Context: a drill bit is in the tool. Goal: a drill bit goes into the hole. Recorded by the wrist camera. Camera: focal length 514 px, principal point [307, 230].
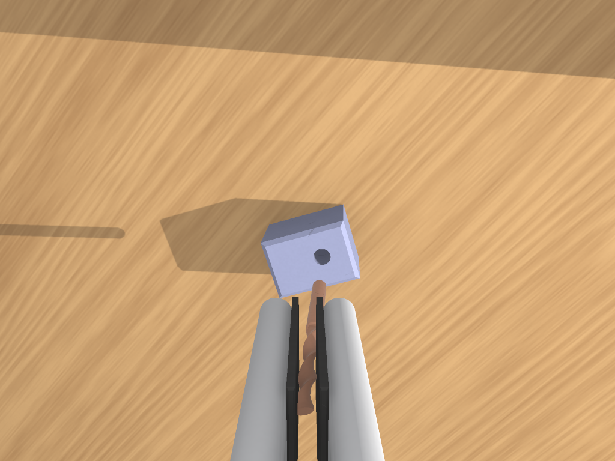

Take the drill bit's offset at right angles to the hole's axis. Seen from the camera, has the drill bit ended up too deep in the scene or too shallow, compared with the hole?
Too deep

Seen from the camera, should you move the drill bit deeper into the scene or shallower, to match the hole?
Shallower

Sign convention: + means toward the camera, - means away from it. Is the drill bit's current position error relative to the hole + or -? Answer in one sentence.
The error is -.

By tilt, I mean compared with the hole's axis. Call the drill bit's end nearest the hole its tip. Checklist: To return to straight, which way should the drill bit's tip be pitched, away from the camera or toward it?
The tip should be pitched 2° away from the camera.

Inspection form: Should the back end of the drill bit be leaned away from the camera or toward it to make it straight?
The back end should be leaned 2° toward the camera.
